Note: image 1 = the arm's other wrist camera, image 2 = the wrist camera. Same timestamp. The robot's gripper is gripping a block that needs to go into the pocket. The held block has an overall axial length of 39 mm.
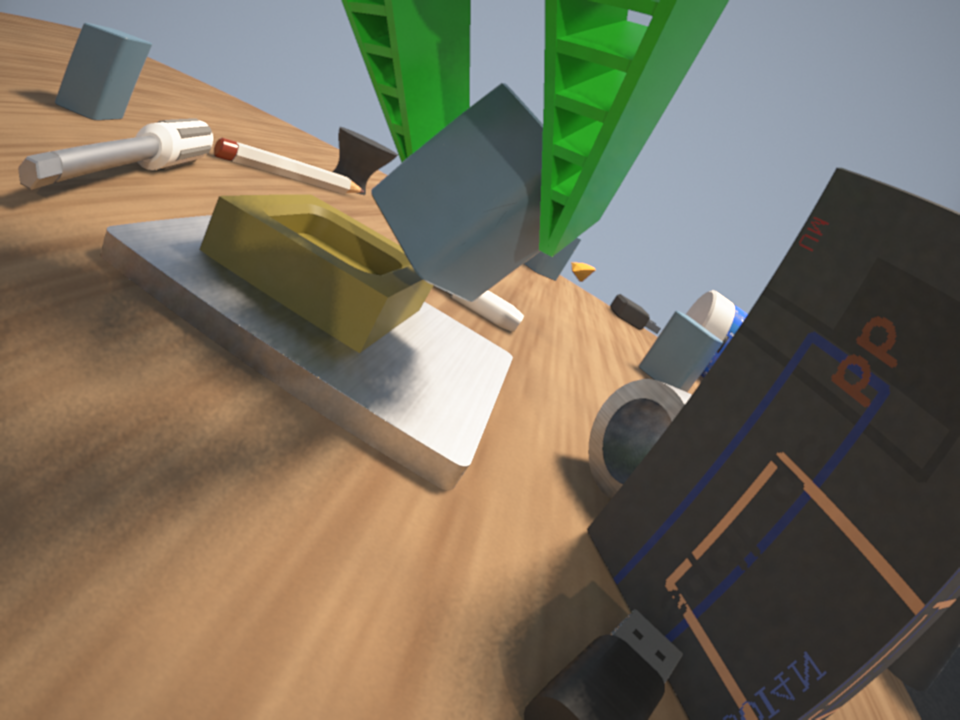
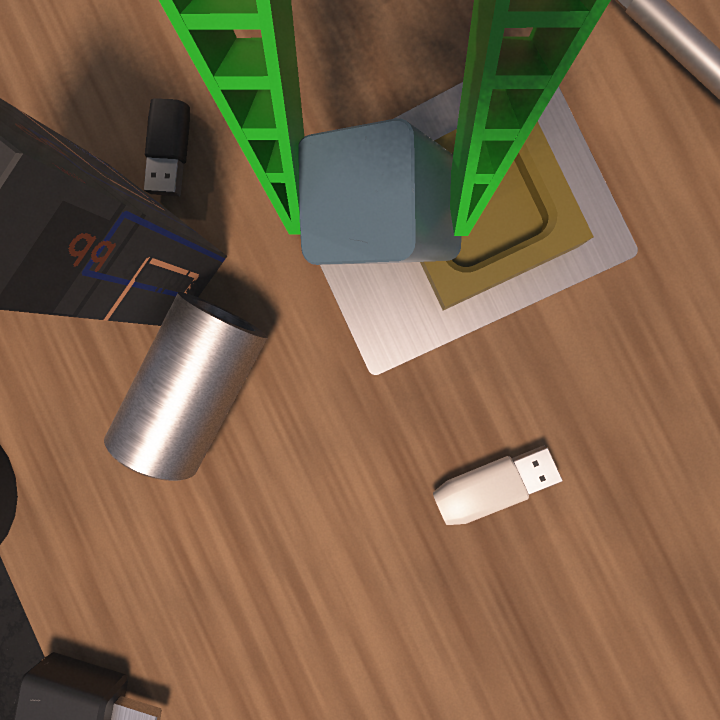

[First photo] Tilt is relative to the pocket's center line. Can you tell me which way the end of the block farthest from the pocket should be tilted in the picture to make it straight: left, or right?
Left
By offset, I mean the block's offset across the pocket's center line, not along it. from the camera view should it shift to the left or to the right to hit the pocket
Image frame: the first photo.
to the left
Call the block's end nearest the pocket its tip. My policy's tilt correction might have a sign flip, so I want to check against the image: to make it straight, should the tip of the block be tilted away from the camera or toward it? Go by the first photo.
The tip should be tilted toward the camera.
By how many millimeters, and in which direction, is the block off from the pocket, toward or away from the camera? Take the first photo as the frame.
10.1 mm toward the camera
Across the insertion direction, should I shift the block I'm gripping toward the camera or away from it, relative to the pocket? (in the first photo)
I should shift it away from the camera.
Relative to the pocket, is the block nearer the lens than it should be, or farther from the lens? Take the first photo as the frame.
Nearer
